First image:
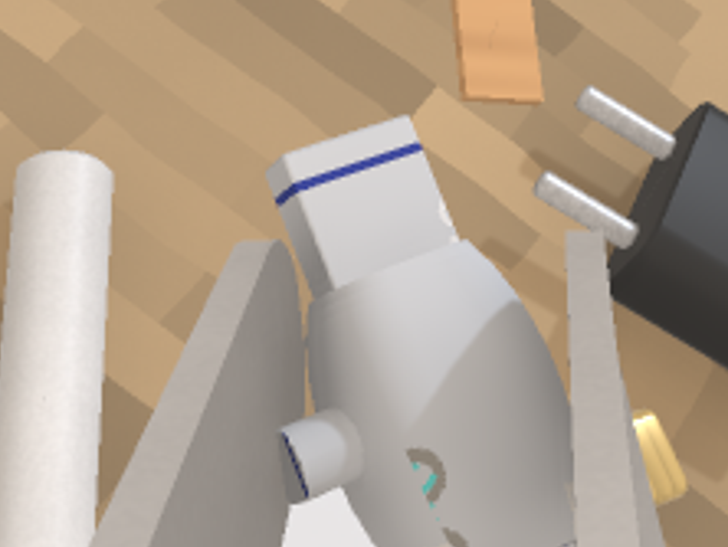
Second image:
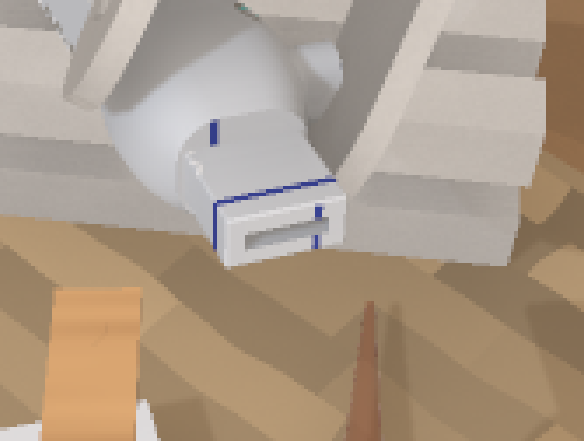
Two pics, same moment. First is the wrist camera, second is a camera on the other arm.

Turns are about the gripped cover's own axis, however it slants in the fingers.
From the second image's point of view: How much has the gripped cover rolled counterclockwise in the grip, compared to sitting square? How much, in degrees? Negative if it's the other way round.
+29
